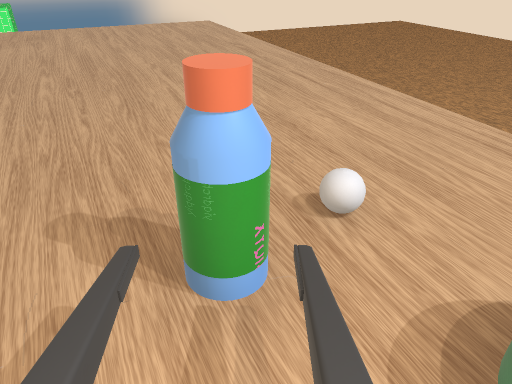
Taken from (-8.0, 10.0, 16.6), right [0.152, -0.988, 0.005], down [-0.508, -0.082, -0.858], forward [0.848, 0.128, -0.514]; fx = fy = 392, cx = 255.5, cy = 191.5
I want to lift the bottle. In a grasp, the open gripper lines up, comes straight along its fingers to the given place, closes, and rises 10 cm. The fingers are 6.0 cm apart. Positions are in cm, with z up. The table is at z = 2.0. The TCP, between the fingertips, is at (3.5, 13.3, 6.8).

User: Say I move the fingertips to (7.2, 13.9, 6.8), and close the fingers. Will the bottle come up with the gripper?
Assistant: Yes
